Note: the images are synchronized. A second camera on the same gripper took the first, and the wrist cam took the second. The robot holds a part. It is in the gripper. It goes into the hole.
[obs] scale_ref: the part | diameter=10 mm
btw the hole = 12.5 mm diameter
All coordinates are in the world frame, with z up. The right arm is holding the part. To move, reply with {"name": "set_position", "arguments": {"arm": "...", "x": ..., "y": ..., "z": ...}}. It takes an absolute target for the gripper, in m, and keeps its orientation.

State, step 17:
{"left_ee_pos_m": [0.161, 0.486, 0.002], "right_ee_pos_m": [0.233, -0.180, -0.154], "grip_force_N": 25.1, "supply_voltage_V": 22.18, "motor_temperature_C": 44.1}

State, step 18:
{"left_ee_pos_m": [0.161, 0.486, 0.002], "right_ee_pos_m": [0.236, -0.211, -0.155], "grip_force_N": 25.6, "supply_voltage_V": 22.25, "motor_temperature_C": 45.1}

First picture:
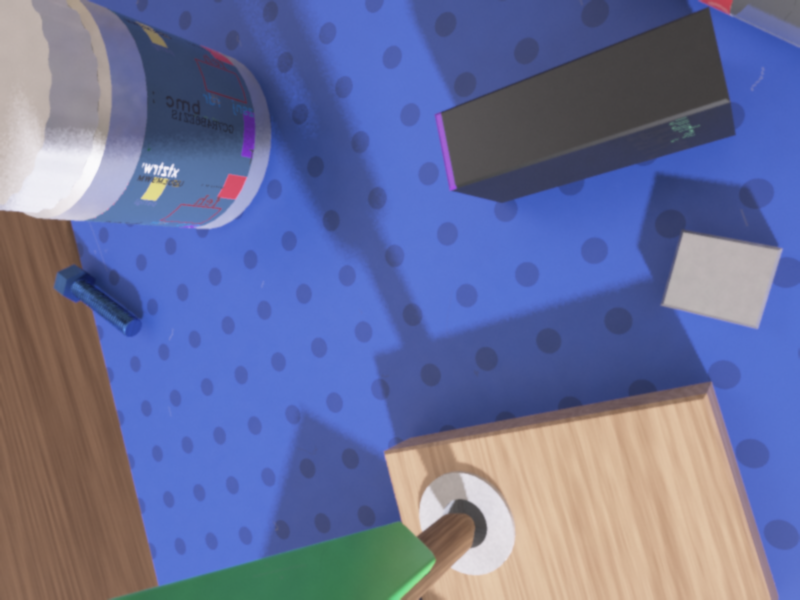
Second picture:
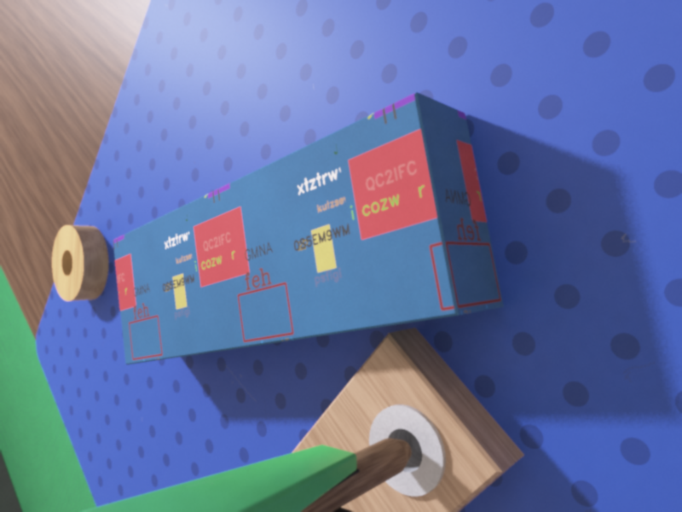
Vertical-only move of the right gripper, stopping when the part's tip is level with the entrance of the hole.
{"name": "set_position", "arguments": {"arm": "right", "x": 0.236, "y": -0.211, "z": -0.155}}
